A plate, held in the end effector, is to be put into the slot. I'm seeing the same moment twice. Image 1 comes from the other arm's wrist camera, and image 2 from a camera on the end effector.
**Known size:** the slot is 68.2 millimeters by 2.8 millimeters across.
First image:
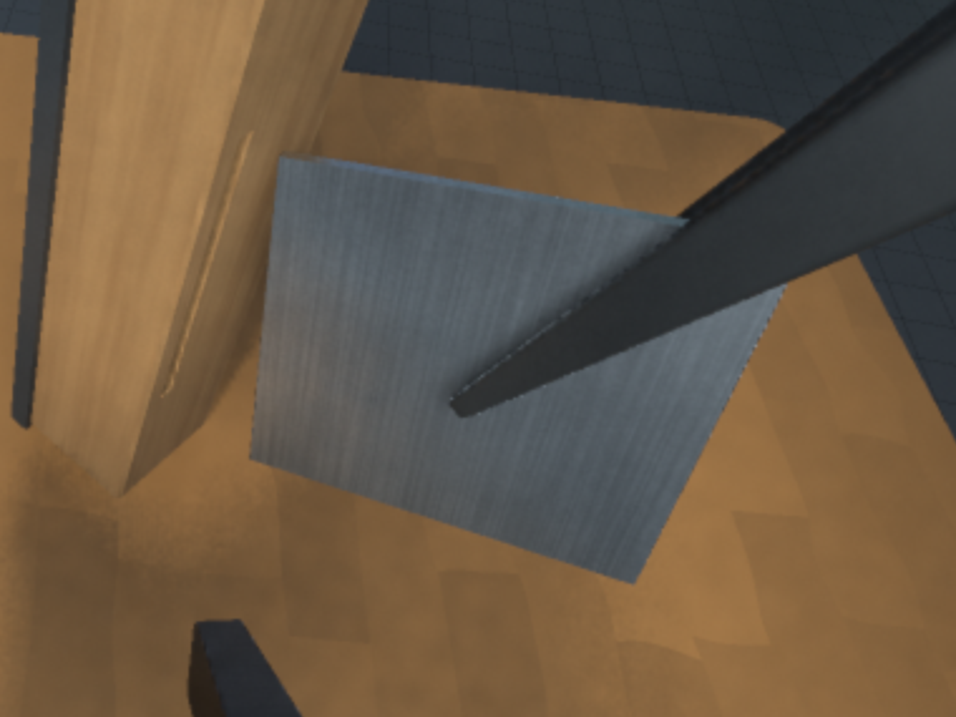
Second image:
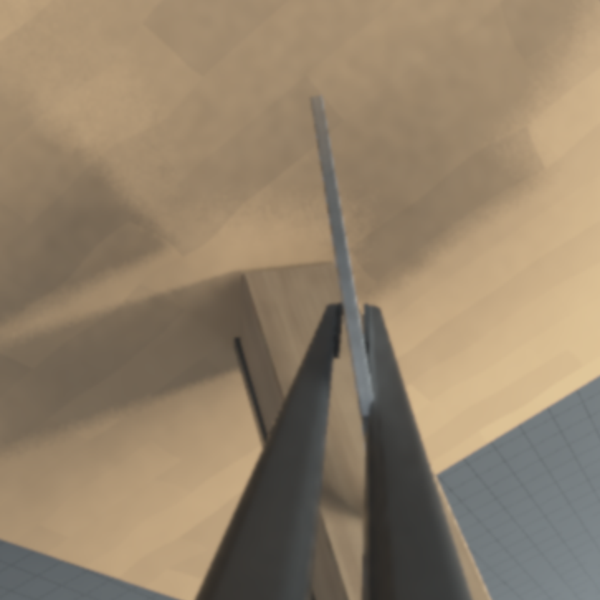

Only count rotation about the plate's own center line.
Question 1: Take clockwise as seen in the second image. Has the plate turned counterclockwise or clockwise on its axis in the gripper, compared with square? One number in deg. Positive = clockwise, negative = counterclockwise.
-11.2

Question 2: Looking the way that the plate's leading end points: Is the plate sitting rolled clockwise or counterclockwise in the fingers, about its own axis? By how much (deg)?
Counterclockwise, 11.2 deg

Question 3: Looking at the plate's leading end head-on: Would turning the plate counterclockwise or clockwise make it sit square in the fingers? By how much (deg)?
Counterclockwise, 11.2 deg

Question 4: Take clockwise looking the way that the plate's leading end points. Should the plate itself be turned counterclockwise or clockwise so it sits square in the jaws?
Clockwise

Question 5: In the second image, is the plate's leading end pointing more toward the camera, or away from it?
Away
